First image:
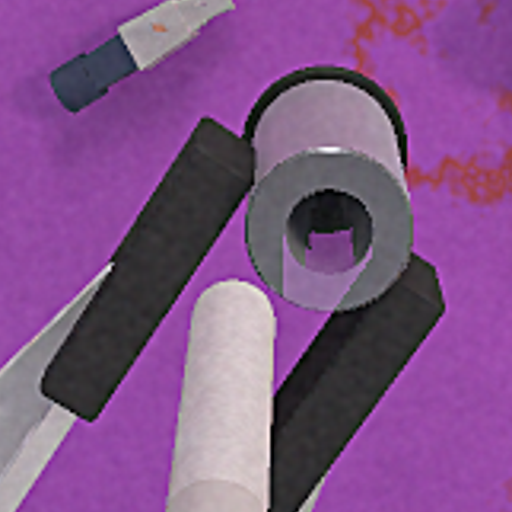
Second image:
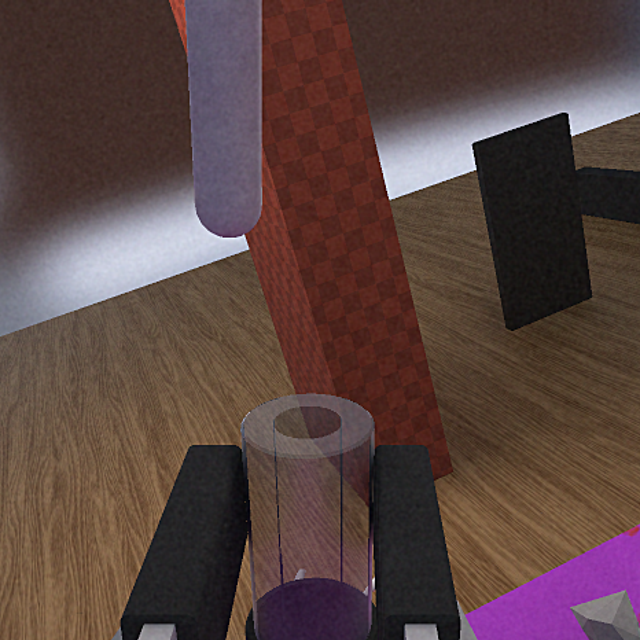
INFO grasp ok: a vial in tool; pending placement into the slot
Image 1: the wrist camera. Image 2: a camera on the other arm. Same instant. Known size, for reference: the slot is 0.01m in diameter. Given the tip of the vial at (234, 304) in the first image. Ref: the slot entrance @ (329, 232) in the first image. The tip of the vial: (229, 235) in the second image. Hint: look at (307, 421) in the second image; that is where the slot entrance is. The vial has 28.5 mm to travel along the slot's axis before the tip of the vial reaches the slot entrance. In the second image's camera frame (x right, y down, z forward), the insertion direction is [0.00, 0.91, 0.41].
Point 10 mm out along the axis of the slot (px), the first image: (331, 258)
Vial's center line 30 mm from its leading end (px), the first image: (221, 457)
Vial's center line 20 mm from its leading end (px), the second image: (224, 61)
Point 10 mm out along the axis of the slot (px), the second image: (306, 358)
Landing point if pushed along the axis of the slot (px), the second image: (243, 437)
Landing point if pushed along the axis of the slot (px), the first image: (242, 223)
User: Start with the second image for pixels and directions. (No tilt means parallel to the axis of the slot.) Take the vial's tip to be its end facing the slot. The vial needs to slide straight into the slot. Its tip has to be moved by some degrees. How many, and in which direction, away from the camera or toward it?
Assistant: 5.6 degrees, toward the camera.
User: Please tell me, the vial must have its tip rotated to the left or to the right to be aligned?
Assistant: To the right.
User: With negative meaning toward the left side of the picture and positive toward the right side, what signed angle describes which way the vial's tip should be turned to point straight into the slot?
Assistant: +2.6°
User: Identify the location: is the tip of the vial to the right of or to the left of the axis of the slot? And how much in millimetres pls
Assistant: Left, 9 mm
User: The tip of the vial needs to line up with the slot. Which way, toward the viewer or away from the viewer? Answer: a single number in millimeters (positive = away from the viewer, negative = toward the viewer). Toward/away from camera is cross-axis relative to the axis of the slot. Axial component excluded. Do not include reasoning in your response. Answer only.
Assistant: 4
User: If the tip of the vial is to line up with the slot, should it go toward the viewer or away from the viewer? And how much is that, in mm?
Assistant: Away, 4 mm
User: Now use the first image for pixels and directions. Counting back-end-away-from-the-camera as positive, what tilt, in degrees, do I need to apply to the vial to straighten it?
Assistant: -6.2 degrees
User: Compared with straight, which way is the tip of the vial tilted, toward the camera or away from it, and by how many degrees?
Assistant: Toward the camera, 6.2°
